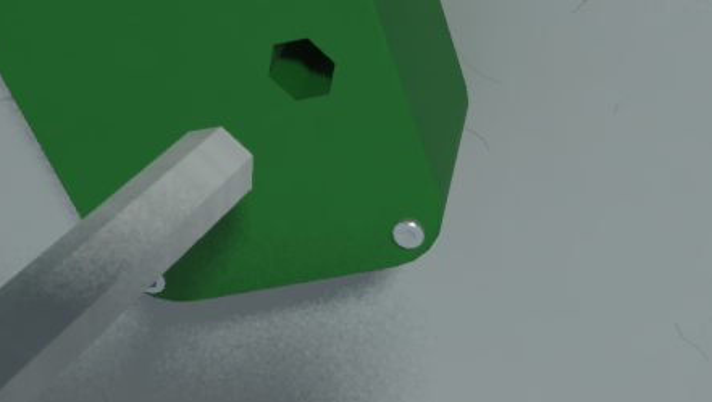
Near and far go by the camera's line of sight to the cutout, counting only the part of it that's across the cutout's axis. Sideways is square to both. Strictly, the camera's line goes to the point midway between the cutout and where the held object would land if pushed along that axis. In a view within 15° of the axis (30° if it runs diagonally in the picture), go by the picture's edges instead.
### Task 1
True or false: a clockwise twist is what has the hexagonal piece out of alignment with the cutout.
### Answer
False
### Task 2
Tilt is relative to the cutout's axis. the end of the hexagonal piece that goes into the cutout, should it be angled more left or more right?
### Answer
left
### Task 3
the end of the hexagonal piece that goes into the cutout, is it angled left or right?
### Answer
right
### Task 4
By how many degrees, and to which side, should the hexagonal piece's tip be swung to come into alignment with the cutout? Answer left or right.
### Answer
12.6 degrees, left
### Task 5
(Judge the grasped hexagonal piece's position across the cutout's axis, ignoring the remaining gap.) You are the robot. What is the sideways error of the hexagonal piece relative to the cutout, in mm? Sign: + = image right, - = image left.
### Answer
-3.2 mm
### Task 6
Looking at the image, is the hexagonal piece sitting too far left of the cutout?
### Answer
Yes
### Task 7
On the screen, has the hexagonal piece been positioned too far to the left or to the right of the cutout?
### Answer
It has been positioned too far to the left.
